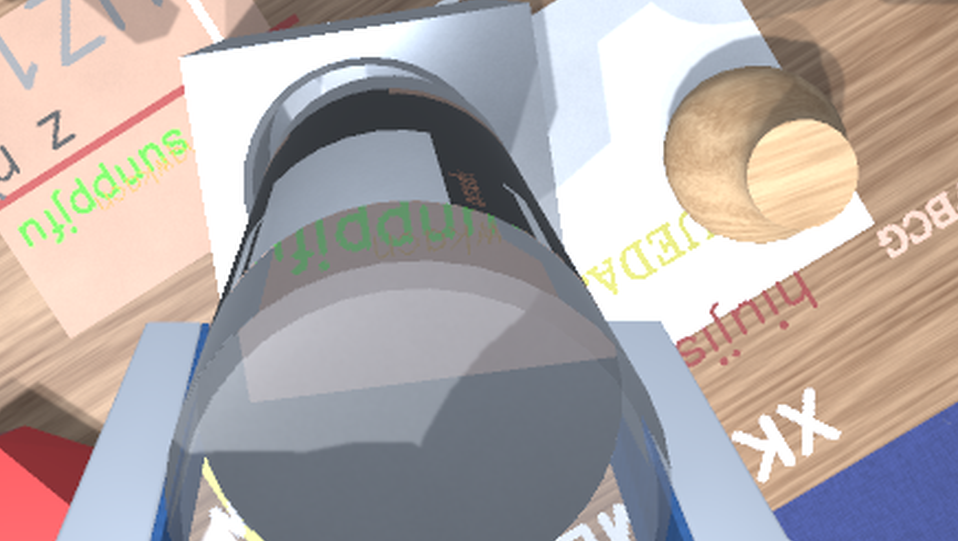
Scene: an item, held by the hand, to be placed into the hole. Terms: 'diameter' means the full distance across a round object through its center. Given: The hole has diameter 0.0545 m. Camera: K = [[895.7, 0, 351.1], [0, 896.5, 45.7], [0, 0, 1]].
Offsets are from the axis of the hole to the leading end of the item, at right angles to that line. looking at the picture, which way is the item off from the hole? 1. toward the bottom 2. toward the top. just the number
2
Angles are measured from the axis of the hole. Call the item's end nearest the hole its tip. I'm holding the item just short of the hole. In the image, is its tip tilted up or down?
Up
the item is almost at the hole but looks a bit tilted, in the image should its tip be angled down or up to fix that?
its tip should be angled down.
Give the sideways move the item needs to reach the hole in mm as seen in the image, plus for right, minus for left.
-3.7 mm
